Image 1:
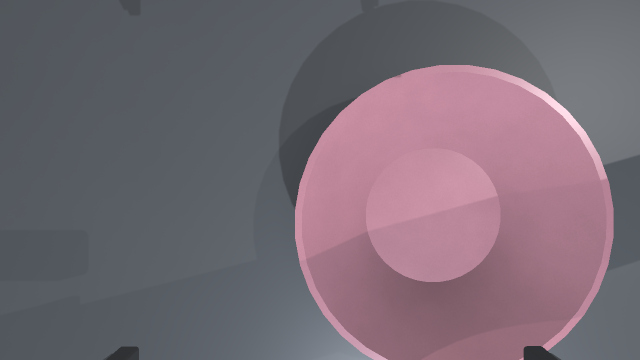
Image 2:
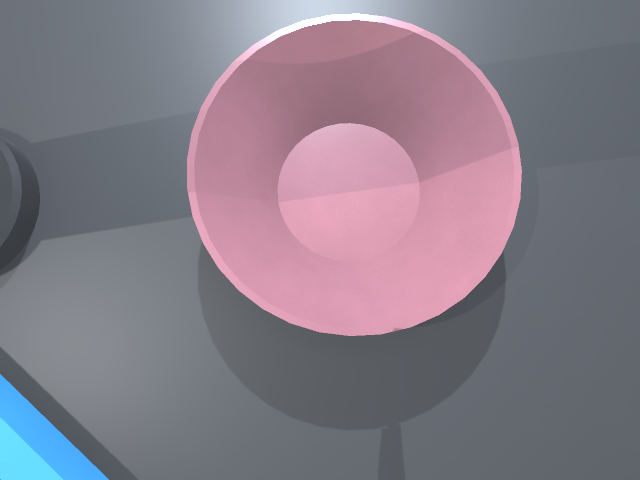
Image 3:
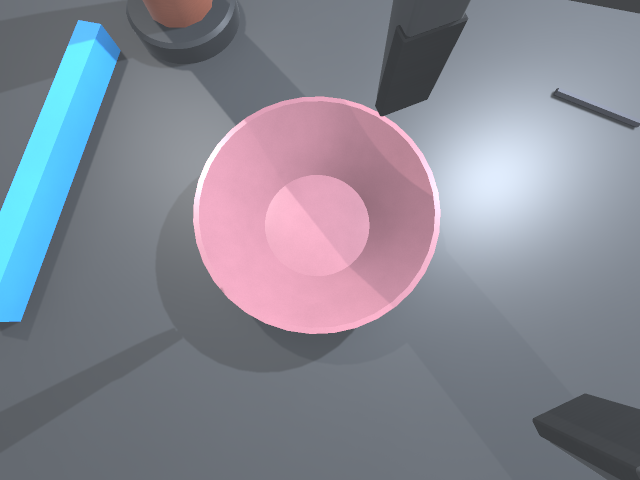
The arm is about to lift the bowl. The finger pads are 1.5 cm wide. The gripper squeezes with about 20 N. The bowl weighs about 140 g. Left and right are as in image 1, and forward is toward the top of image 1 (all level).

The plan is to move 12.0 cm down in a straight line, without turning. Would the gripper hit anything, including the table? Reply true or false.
false
